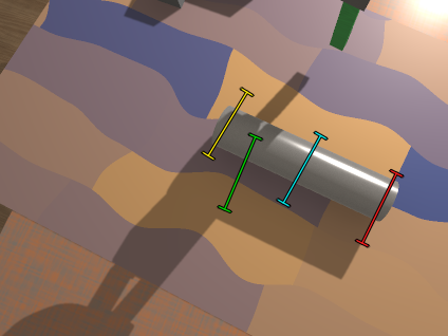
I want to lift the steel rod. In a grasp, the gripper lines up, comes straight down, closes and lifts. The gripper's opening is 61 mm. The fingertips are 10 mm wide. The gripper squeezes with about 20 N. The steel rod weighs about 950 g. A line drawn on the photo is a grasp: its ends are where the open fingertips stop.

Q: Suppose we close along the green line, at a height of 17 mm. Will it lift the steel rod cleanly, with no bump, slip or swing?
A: No
